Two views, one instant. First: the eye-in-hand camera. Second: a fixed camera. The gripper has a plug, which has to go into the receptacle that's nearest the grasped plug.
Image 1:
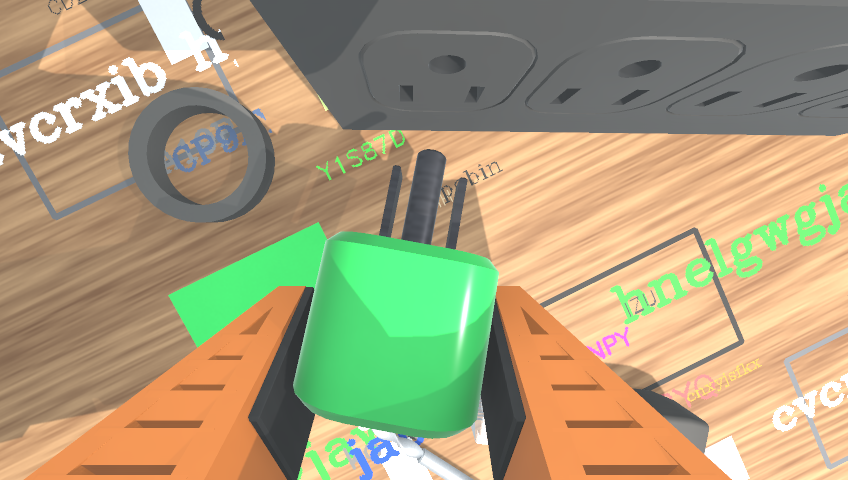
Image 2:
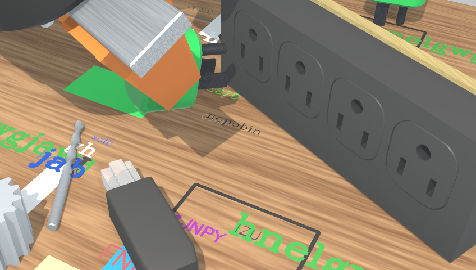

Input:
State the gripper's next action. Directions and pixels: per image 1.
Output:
Swing the plug's rear end 10° right and 11° farther from the camera, pivoting on its tip. Turn it 3° clockwise, as seen from its rear end. Move the plug 2.1 mm right and 2.6 mm closer to the camera. Then push it straight in.
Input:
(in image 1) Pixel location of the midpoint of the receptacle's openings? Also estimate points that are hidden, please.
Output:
(443,82)
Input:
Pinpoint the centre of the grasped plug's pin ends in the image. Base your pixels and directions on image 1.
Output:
(431,167)
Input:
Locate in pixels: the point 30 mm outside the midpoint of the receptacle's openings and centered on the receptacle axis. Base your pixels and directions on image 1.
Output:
(442,257)
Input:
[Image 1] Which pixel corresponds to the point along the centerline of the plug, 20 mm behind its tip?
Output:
(410,276)
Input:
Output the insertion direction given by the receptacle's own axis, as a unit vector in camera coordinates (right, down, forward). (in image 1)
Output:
[0.00, -1.00, -0.06]
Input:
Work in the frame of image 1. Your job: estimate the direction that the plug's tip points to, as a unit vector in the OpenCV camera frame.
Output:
[0.18, -0.98, 0.13]
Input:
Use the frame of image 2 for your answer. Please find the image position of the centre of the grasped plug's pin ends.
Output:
(223,61)
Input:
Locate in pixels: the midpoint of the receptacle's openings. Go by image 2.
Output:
(252,47)
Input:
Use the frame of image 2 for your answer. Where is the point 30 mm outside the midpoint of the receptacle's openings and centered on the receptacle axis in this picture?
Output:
(192,70)
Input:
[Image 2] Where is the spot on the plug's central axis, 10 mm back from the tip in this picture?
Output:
(201,62)
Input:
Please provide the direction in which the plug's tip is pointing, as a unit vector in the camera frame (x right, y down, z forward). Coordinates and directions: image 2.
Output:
[0.88, -0.13, 0.45]
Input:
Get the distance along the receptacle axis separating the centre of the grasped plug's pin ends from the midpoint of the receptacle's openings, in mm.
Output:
13.8
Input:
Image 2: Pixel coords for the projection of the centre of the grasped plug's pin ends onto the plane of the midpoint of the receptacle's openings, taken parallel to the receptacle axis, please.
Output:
(249,51)
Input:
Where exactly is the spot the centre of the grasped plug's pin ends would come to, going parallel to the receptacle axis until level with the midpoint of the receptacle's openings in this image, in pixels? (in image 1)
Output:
(431,89)
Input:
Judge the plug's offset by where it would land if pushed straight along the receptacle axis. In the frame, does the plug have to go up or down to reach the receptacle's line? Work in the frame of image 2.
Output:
It has to go up in the frame.
